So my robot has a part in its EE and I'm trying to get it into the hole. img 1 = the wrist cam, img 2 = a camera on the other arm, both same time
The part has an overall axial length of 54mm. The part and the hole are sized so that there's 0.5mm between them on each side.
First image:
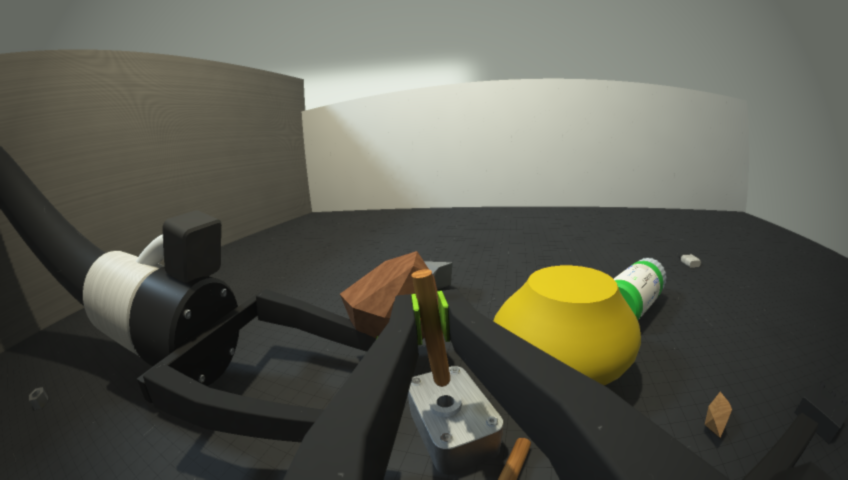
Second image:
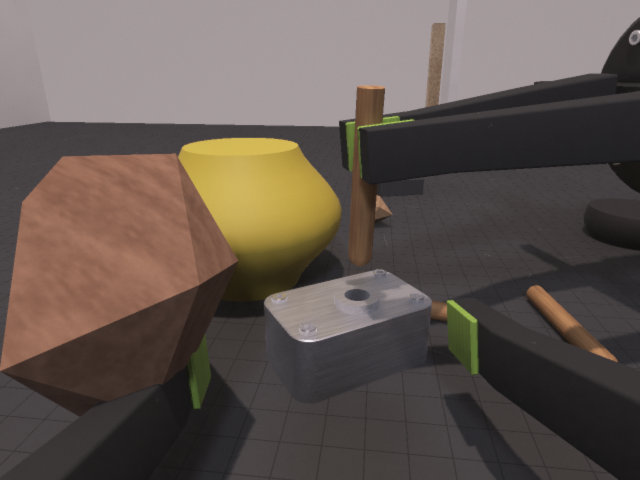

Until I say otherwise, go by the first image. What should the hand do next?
Tilt the part's top 6 degrees right, pivoting on its tip. Shift the part 0.6 mm right. Then slide it straight in.
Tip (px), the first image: [443, 384]
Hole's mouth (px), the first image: [445, 401]
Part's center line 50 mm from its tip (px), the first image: [423, 283]
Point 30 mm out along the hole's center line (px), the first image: [442, 350]
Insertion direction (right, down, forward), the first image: [0.08, 0.96, 0.27]
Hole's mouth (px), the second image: [357, 294]
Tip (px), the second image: [359, 264]
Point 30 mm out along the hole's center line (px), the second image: [360, 207]
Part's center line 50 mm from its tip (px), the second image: [370, 103]
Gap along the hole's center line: 11.2 mm
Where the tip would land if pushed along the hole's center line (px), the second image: [358, 295]
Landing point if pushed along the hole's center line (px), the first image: [444, 401]
